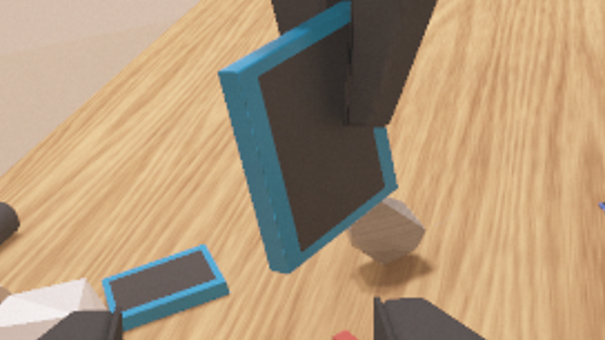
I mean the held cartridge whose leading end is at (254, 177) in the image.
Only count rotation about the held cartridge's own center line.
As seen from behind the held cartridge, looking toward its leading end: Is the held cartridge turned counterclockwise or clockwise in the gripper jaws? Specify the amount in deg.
Counterclockwise, 2 deg
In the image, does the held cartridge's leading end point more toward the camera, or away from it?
Toward
